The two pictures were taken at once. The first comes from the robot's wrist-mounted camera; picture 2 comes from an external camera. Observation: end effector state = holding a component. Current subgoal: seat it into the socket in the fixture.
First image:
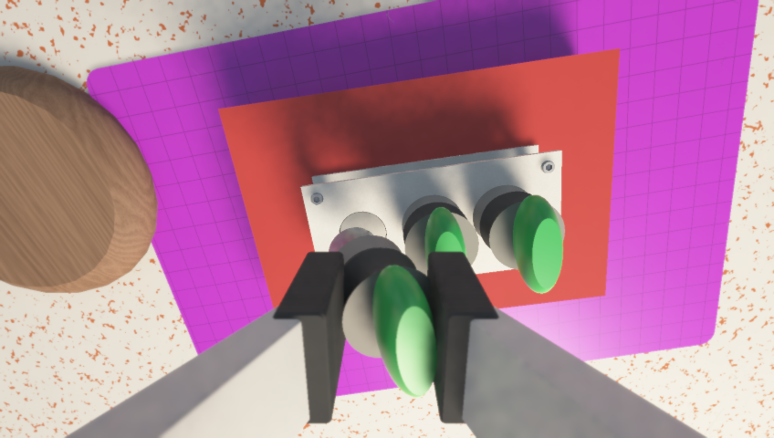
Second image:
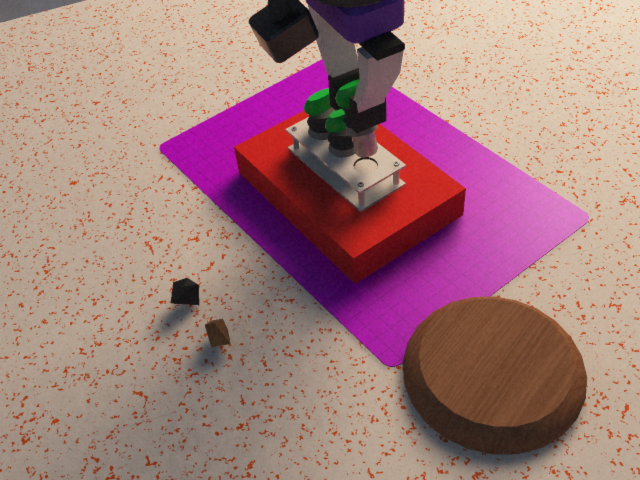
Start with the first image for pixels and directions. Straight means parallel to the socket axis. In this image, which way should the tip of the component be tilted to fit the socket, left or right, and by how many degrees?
Right, 18 degrees

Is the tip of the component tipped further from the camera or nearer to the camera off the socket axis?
further

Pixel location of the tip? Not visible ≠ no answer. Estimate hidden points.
(352, 249)

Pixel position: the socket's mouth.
(362, 234)

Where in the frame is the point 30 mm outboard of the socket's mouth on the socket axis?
(356, 267)

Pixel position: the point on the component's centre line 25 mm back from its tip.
(372, 280)

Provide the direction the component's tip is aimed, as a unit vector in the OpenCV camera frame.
[-0.32, -0.27, 0.91]

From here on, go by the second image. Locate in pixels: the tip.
(367, 152)

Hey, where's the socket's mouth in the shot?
(365, 165)

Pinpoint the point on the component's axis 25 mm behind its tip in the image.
(360, 123)

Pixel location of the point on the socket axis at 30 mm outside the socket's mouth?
(364, 136)

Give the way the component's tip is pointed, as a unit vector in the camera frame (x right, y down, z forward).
[0.23, 0.83, 0.50]

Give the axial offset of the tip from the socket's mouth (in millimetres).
15

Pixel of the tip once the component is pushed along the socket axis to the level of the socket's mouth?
(367, 167)

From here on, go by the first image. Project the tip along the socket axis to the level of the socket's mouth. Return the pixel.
(356, 234)
